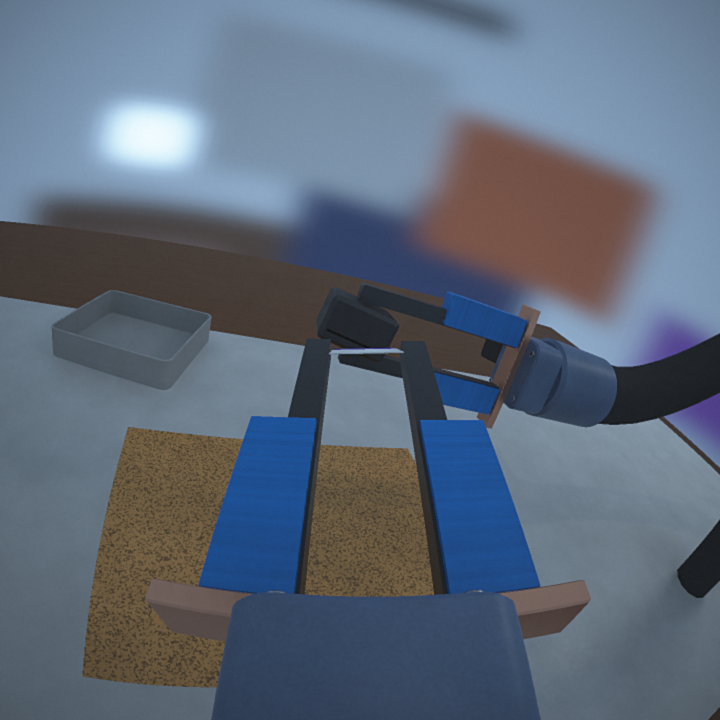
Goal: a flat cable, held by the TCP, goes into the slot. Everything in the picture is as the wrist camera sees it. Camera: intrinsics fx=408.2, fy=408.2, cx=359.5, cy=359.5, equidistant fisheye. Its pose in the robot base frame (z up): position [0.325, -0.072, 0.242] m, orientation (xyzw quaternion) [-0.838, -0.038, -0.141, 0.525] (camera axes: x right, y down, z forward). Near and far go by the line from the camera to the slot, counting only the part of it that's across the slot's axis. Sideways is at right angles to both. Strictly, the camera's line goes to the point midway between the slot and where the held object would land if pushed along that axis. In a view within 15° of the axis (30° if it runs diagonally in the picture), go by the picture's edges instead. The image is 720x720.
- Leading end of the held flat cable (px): (364, 348)
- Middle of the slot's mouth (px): (351, 340)
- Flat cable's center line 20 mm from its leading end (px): (365, 350)
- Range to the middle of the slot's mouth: 23.3 cm
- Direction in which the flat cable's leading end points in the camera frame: [-0.01, -0.07, 1.00]
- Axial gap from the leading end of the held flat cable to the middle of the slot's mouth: 0.0311 m
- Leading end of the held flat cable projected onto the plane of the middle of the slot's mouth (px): (357, 332)
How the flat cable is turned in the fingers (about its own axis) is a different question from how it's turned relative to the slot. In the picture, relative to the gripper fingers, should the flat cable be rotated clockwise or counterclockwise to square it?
It should be rotated clockwise.
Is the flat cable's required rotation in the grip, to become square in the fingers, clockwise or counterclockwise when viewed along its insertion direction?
Clockwise
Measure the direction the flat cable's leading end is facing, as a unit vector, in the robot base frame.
[0.17, 0.92, -0.35]
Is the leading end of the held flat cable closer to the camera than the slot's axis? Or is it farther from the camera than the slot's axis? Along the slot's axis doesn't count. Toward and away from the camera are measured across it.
Closer
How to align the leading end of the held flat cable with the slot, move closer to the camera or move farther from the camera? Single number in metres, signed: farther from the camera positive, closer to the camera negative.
0.0029
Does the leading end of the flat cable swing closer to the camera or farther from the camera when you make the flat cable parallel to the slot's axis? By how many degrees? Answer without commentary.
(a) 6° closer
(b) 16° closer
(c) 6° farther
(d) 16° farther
b
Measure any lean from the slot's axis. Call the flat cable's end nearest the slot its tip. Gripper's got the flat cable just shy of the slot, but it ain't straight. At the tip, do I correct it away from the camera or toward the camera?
Toward
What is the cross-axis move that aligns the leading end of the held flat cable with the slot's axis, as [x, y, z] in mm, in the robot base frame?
[-2.0, -0.7, -5.1]
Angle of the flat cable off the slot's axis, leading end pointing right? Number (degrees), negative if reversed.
1
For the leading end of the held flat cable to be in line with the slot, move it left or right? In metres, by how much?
0.0047 m left
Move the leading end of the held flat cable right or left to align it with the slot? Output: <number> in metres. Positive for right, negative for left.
-0.0047
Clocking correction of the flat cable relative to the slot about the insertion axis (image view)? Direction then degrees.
CW 26 deg
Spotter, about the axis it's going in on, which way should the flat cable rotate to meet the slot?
Clockwise
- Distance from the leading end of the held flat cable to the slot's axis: 0.0055 m
